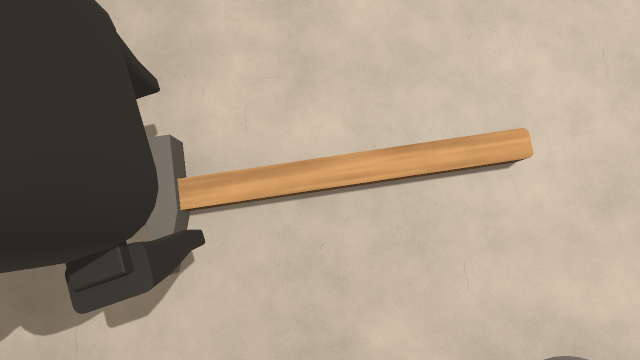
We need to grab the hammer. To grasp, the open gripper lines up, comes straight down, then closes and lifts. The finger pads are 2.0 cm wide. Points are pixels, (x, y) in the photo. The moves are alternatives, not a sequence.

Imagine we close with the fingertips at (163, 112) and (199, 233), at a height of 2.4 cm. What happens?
The fingers miss it, and close on air.

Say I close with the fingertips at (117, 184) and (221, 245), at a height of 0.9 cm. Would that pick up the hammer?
Yes.

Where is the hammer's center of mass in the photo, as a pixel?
(193, 189)

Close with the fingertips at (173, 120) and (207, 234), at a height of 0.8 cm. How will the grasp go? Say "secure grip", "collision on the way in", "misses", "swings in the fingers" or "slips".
secure grip

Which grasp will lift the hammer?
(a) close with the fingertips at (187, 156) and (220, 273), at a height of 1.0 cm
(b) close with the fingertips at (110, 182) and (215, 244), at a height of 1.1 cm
(b)

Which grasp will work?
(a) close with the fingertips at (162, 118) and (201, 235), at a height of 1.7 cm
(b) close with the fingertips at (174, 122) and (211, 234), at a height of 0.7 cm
(b)
